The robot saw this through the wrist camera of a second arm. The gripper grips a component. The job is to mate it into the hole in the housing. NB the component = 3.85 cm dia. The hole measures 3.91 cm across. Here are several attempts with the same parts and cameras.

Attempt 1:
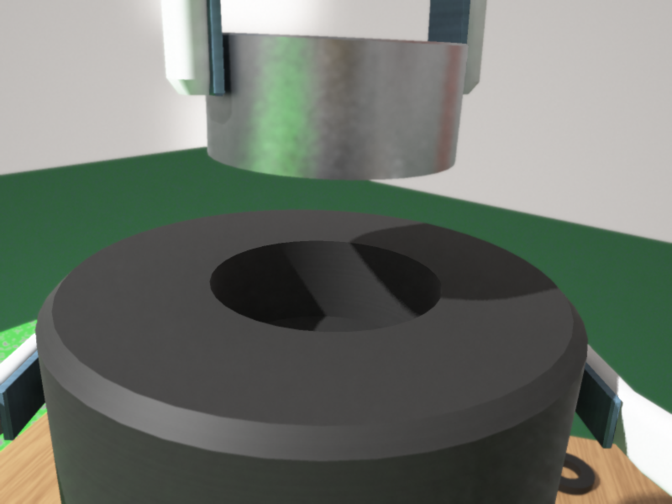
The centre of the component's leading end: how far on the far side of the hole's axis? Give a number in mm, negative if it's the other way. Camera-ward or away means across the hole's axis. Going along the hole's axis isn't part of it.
0
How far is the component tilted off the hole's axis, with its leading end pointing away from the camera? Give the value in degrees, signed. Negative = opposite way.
0
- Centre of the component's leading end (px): (331, 152)
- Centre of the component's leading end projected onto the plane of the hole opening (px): (327, 277)

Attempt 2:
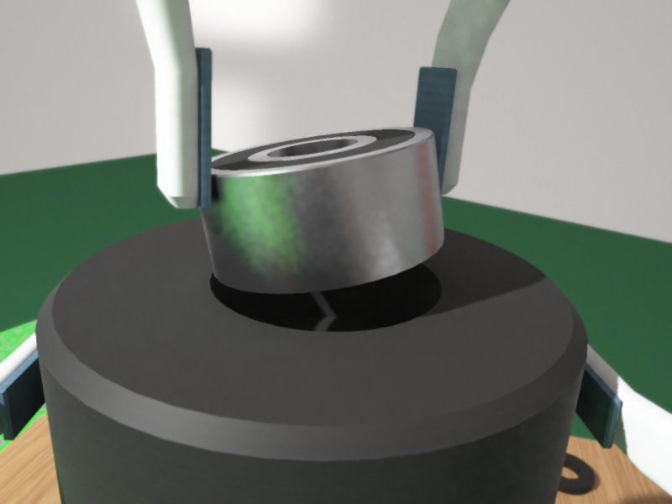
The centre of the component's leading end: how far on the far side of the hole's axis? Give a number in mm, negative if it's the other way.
0
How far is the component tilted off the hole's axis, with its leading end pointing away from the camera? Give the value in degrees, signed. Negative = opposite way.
-2
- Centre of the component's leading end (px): (328, 248)
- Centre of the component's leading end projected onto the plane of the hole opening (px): (327, 277)

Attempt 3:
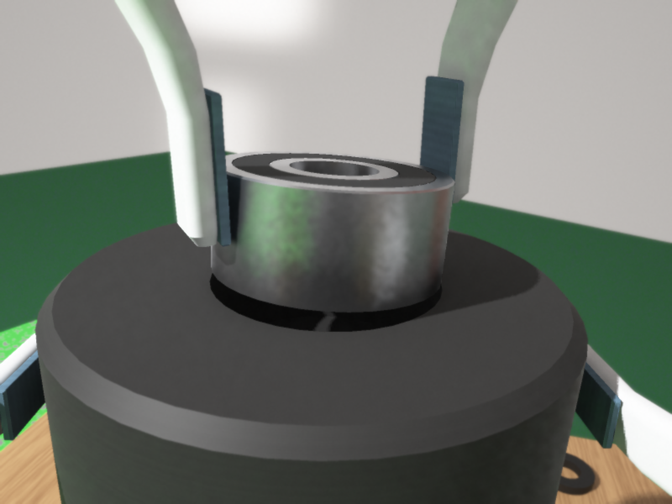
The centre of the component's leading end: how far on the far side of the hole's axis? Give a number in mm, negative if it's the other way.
0
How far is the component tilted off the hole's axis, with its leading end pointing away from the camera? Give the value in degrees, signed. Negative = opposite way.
-3
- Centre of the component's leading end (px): (327, 267)
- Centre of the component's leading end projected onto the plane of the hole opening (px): (326, 277)

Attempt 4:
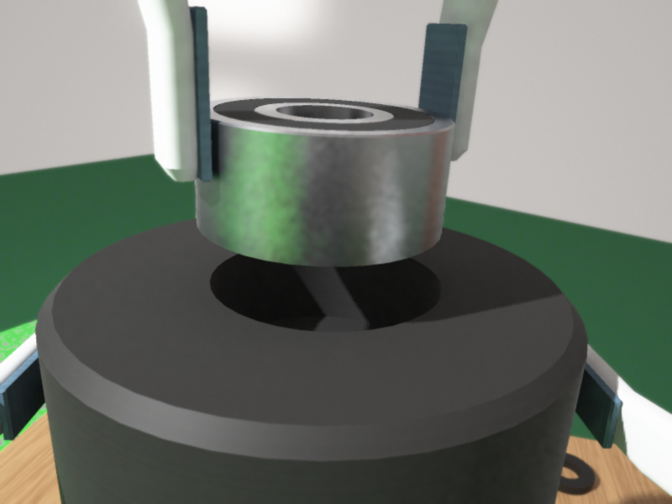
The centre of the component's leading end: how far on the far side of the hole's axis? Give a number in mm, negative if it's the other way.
-3
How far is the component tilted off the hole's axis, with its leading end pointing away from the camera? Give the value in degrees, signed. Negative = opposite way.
1
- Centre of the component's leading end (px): (320, 219)
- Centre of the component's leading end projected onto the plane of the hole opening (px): (318, 283)

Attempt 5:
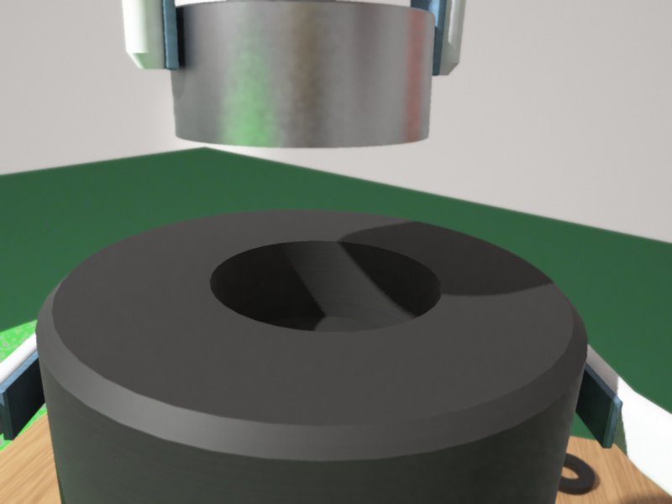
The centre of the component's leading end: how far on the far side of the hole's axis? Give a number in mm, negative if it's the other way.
-1
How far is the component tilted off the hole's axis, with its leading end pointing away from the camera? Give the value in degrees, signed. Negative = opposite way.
-3
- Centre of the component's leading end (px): (303, 133)
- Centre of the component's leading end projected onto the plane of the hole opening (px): (300, 278)

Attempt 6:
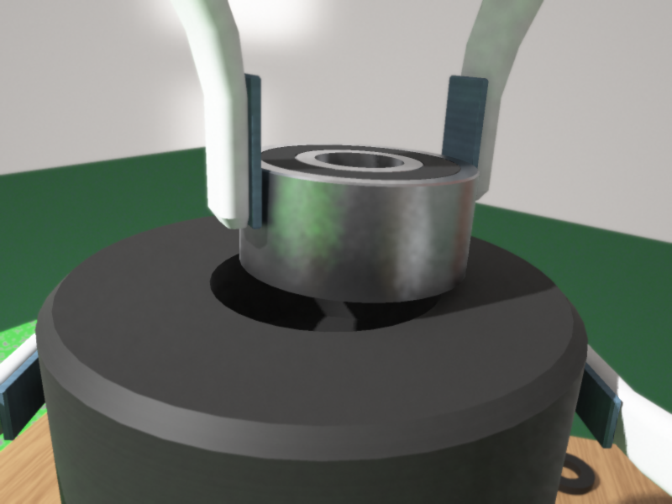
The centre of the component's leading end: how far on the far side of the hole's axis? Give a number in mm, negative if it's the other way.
2
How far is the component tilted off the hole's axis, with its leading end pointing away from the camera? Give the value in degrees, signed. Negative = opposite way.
-2
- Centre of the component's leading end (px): (352, 257)
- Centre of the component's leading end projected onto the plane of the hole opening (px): (351, 274)

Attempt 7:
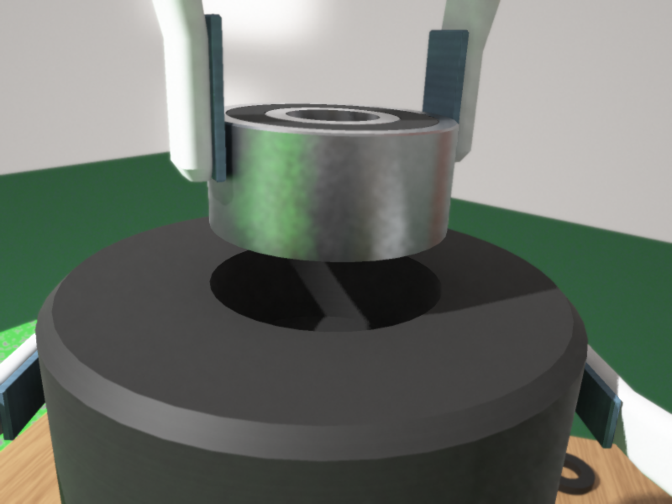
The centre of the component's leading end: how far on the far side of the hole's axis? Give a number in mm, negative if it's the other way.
0
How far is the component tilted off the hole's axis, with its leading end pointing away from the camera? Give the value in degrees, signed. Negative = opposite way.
0
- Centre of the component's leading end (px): (328, 220)
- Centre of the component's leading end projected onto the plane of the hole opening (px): (326, 277)

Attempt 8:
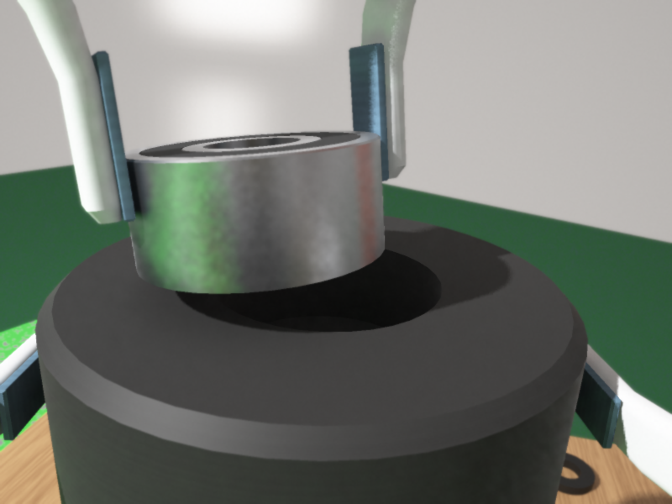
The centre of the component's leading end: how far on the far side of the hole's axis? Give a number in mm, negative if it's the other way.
-4
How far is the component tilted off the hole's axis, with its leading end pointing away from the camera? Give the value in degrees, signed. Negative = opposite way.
-4
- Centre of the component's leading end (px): (263, 250)
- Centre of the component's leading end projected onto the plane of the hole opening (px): (263, 287)
